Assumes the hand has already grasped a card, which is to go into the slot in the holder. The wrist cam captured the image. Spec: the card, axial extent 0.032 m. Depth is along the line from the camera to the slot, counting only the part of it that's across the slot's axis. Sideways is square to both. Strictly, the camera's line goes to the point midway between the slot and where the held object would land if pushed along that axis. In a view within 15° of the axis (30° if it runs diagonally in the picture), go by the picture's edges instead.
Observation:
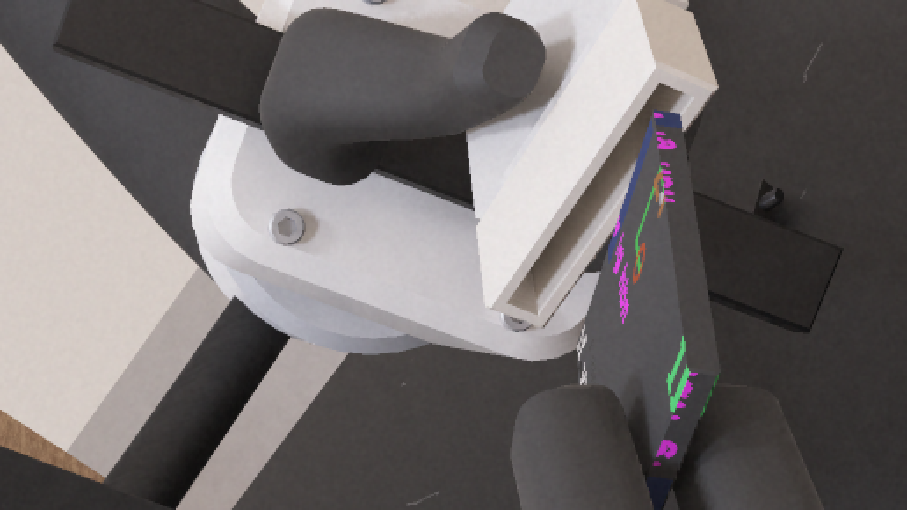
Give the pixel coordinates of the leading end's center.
[625, 235]
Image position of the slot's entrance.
[595, 206]
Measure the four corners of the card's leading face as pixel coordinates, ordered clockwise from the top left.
[653, 108], [680, 112], [600, 346], [576, 343]
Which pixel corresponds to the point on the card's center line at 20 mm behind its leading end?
[639, 390]
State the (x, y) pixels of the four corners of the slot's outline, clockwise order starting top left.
[659, 82], [694, 97], [538, 315], [506, 303]
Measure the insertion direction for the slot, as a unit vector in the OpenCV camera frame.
[0.07, -0.68, 0.73]
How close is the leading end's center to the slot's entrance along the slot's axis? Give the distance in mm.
8.6 mm
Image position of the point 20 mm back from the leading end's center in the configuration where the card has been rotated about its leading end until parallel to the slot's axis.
[660, 388]
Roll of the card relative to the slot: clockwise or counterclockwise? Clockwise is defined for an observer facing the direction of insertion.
Counterclockwise
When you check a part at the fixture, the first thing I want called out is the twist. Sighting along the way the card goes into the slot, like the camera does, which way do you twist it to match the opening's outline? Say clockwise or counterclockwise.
clockwise
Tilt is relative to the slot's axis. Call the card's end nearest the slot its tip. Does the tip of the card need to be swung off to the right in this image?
No.
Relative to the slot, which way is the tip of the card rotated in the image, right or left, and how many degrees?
Right, 4.2 degrees
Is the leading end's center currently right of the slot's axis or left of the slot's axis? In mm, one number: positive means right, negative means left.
1.9
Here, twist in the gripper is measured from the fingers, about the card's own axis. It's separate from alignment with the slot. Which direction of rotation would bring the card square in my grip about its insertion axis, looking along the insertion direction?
Counterclockwise
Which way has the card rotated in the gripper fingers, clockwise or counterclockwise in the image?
Clockwise
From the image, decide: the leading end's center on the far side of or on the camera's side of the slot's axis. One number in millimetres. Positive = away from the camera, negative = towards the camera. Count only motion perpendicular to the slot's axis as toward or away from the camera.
-2.3
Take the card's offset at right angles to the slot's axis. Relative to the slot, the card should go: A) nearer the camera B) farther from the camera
B
